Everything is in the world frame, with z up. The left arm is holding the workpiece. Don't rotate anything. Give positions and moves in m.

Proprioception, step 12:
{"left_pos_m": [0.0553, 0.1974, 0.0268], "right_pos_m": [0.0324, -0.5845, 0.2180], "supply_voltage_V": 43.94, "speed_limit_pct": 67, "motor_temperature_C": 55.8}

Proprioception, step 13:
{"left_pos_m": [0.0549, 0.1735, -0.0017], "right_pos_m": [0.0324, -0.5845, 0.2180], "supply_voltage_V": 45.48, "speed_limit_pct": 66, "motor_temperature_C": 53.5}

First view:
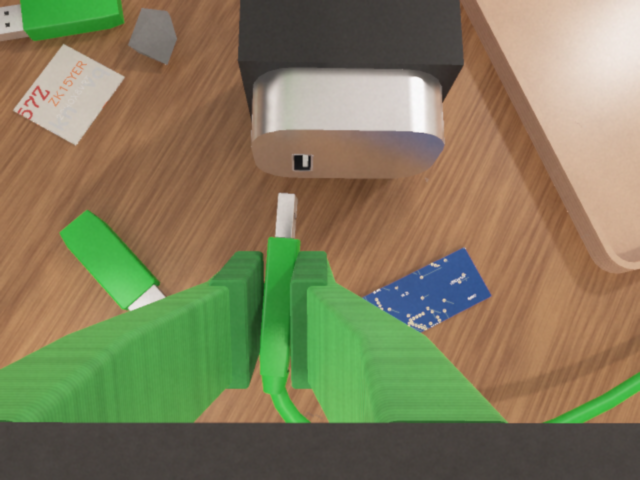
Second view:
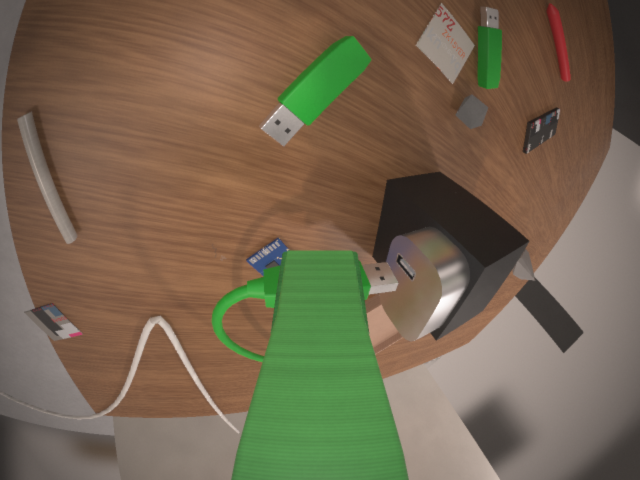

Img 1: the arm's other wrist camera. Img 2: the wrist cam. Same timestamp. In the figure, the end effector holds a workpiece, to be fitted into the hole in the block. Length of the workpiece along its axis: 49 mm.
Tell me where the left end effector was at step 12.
[0.0553, 0.1974, 0.0268]

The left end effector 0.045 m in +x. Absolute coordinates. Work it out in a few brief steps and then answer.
Now at [0.0549, 0.1735, -0.0017]
Move by [0.0450, 0.0000, 0.0000]
x: 0.0549 + 0.0450 = 0.0999
y: 0.1735 + 0.0000 = 0.1735
z: -0.0017 + 0.0000 = -0.0017
So: [0.0999, 0.1735, -0.0017]
